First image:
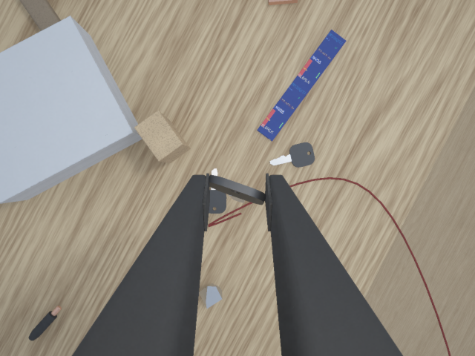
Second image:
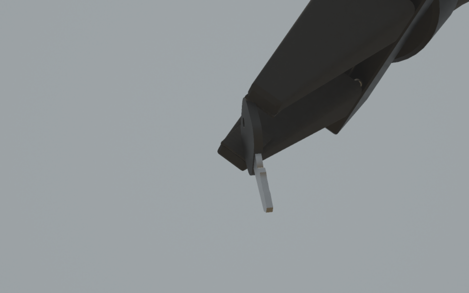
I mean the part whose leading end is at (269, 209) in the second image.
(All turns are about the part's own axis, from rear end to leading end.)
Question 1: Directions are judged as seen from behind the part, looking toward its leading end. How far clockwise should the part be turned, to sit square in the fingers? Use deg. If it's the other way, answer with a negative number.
-20
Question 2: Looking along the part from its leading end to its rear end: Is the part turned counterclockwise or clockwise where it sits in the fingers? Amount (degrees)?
20 degrees counterclockwise
